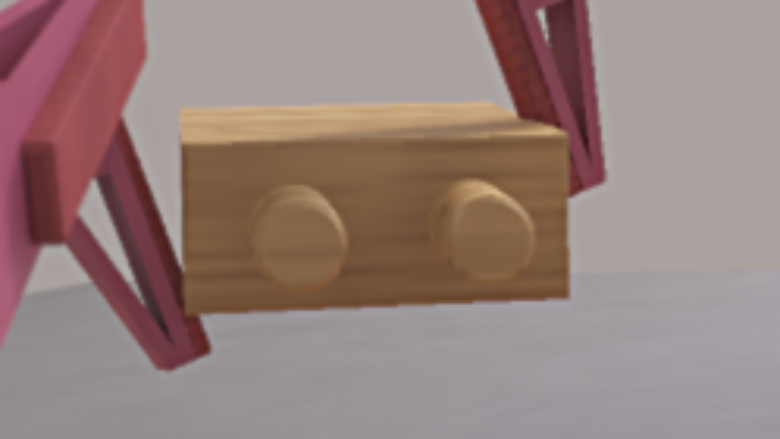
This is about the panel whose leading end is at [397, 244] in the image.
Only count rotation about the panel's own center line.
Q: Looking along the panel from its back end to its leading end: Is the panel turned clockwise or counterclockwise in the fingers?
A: counterclockwise
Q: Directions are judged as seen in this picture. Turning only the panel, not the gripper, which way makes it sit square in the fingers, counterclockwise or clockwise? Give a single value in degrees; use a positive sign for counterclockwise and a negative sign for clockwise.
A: 18
